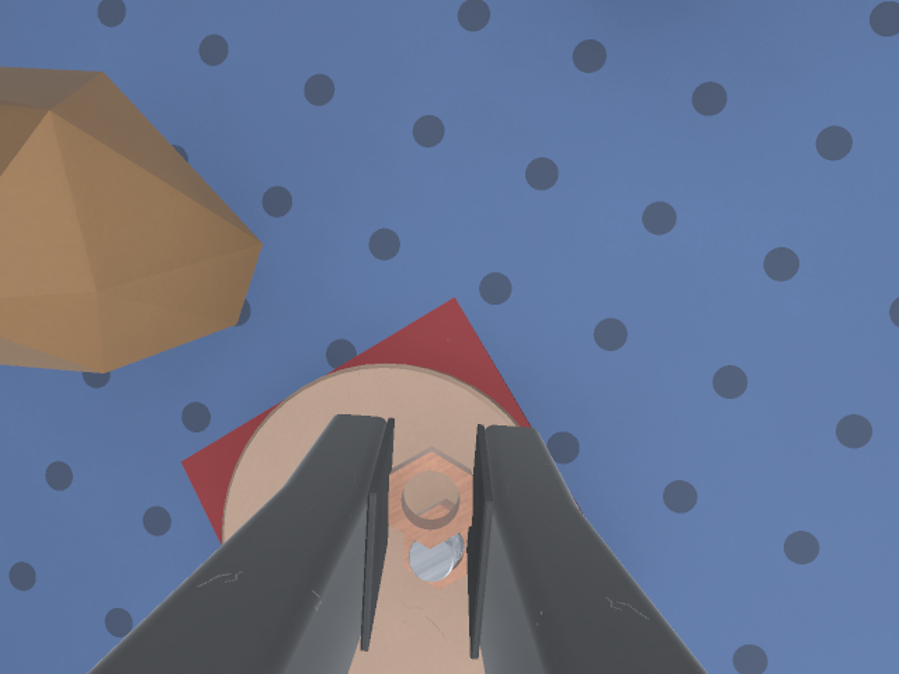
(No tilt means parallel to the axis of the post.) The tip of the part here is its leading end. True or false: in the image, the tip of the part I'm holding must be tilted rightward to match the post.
True

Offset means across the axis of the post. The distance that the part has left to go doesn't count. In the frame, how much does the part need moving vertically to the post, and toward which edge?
11 mm, toward the bottom edge
